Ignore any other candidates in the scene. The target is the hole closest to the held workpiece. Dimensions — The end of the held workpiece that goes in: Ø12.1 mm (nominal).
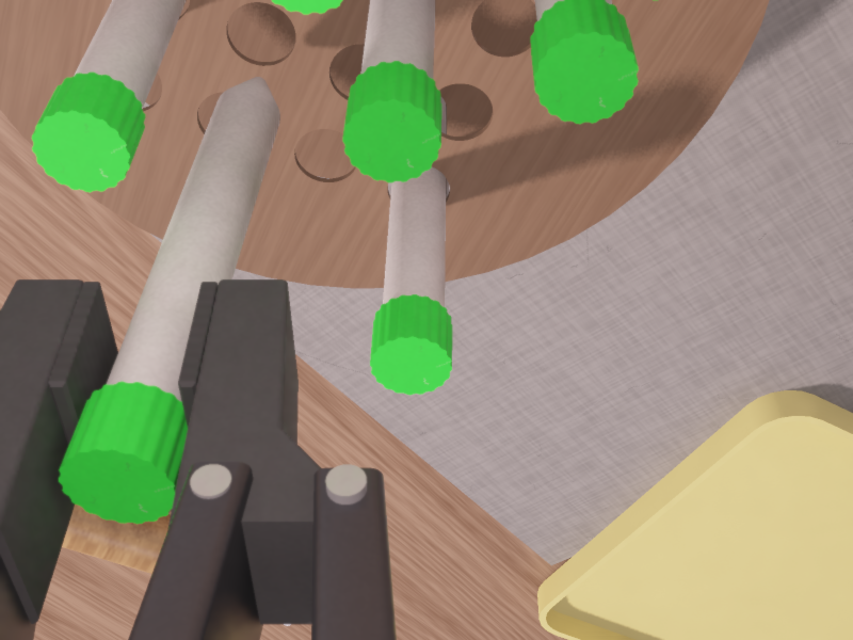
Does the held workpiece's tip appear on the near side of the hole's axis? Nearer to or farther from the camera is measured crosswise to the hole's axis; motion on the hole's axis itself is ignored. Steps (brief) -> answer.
Leading end at [258, 83], hole at [261, 34]
Gap along the axis ≈ 10.2 mm
Pushed straight in, it lands at [265, 57]
Its miss has a component of 20.4 px to the far side
Scale that way ≈ 4.44 px/mm
Offset = 20.4 / 4.44 = 4.6 mm
So: No

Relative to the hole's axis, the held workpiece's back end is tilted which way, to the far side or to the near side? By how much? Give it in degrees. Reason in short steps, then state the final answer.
Leading end at [258, 83]
50 mm back along its center line: [202, 245]
If it were straight, that would be at [216, 244]
The difference has a component of 4.9 px to the far side
At about 4.77 px/mm, that's 4.9 / 4.77 = 1.0 mm
Its back end leans asin(1.0 / 50) = 1° that way, so its leading end points to the near side
So: 1 degree to the far side

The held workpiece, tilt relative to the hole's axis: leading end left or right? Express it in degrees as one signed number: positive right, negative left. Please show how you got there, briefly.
Leading end at [258, 83]
50 mm back along its center line: [202, 245]
If it were straight, that would be at [216, 244]
The difference has a component of 13.5 px left
At about 6.38 px/mm, that's 13.5 / 6.38 = 2.1 mm
Its back end leans asin(2.1 / 50) = 2° that way, so its leading end points right
So: 2

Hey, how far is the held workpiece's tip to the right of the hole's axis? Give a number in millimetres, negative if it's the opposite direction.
2.0
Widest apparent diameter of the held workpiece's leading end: 16 px
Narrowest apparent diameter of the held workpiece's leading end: 13 px
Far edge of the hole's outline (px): [253, 64]
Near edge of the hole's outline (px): [269, 4]
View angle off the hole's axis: 29 degrees
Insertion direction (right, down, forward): [0.02, -0.67, 0.74]
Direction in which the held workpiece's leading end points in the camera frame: [0.07, -0.68, 0.73]
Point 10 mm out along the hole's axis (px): [254, 59]
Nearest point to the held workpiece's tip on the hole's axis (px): [254, 60]
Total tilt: 3 degrees
